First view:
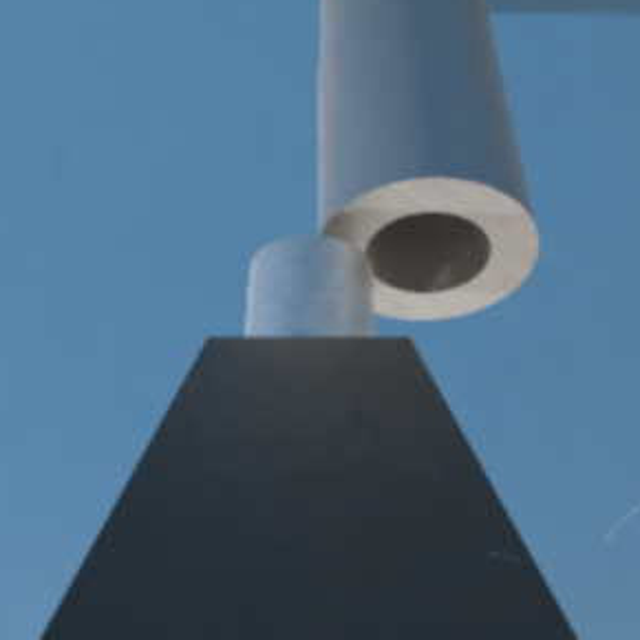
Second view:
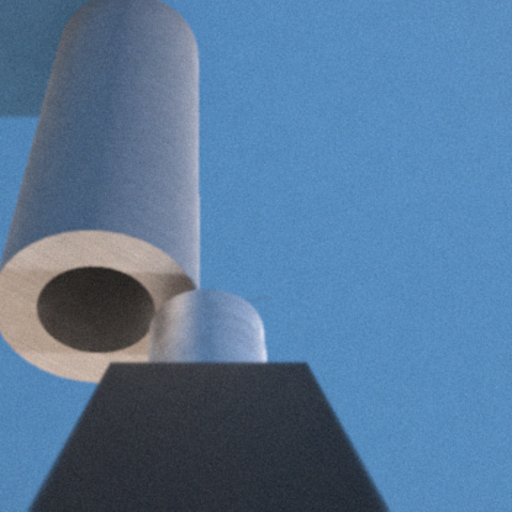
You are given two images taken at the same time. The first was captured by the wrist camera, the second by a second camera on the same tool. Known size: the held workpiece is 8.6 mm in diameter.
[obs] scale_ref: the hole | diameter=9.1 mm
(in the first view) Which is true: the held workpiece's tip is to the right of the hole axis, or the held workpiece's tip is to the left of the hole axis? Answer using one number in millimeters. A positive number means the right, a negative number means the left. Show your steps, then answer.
Tip at [311, 271], hole at [427, 254]
Gap along the axis ≈ 2.1 mm
Pushed straight in, it lands at [311, 248]
Its miss has a component of 115.8 px to the left
Scale that way ≈ 13.92 px/mm
Offset = 115.8 / 13.92 = 8.3 mm
Final answer: -8.3
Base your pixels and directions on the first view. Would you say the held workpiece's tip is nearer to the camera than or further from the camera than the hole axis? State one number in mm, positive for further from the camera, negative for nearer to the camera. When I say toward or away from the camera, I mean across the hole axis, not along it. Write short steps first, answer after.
The first view: tip at [311, 271], hole at [427, 254]
The second view: tip at [206, 334], hole at [96, 311]
Let g be the gap along the axis, d the offset away from the first view's camera, and s the offset to the right in the first view
s ≈ -8.3 mm
In the first view it looks 0.5 mm out along the axis: 0.77 g + 0.63 d + 0.05 s = 0.5
In the second view it looks 0.8 mm out along the axis: 0.7 g - 0.7 d + 0.17 s = 0.8
Solving: g = 2.1 mm, d = -1.1 mm
Final answer: -1.1
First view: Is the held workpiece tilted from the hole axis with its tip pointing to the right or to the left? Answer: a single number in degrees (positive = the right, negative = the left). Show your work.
Tip at [311, 271]
10 mm back along its center line: [307, 404]
If it were straight, that would be at [309, 398]
The difference has a component of 2.9 px to the left
At about 15.94 px/mm, that's 2.9 / 15.94 = 0.2 mm
Its back end leans asin(0.2 / 10) = 1° that way, so its tip points to the right
Final answer: 1
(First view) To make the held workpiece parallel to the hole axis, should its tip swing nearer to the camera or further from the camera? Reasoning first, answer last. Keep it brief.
If it were straight, the held workpiece would be seen about 51° from end-on
It's seen about 56° from end-on
Its back end leans 56 - 51 = 5° further from the camera, so its tip points nearer to the camera
Final answer: Further
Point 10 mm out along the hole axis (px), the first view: [440, 375]
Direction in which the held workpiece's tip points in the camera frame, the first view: [0.02, -0.72, 0.69]
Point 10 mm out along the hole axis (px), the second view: [82, 415]
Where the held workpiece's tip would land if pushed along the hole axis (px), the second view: [205, 315]
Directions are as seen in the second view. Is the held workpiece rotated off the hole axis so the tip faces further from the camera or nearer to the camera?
Further
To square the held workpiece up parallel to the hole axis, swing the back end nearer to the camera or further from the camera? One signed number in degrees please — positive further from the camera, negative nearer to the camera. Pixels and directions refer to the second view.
4
